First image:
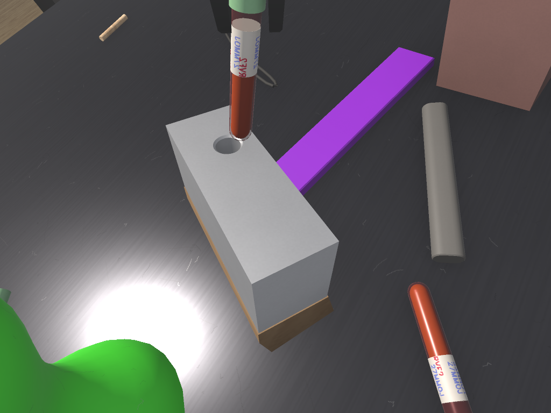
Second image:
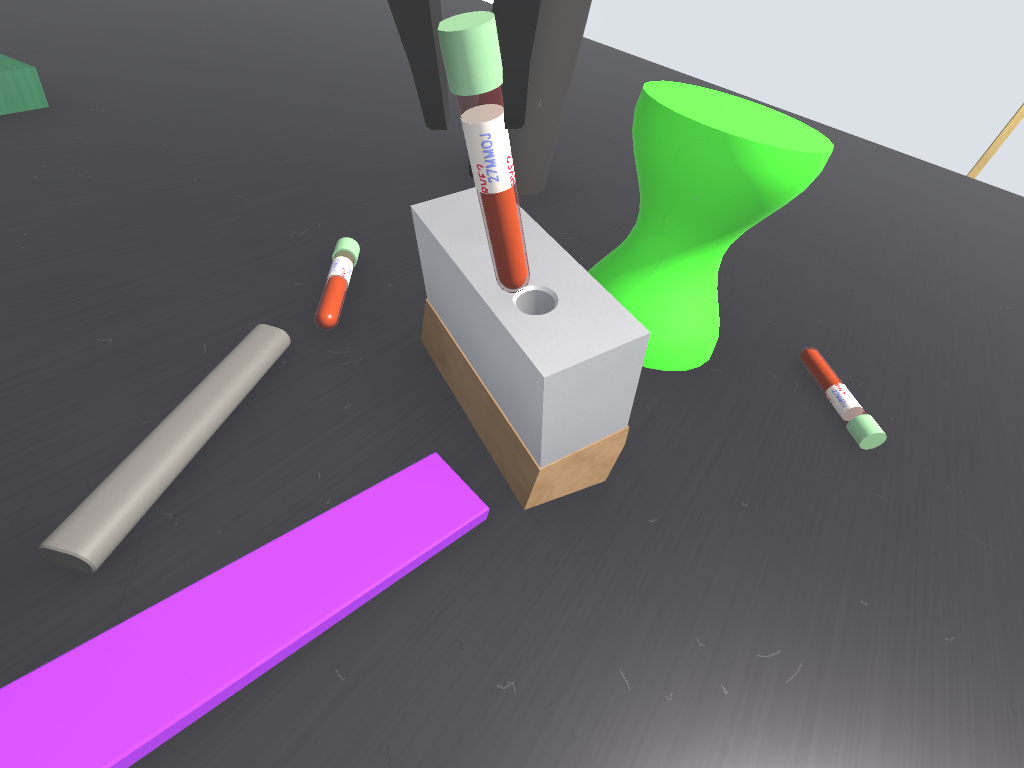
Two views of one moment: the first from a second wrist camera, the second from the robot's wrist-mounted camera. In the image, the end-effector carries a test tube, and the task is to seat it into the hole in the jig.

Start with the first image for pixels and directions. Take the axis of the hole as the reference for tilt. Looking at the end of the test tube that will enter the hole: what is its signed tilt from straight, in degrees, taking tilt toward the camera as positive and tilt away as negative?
-2°
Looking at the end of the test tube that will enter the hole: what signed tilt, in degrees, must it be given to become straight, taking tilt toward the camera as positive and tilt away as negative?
2°
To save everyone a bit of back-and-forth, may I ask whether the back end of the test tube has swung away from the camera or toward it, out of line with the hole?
Toward
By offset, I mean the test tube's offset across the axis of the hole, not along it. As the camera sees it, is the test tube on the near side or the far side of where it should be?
the near side
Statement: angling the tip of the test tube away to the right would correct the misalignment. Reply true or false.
true
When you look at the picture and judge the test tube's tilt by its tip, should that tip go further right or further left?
The tip should go further right.
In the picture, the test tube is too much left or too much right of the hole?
Too much right
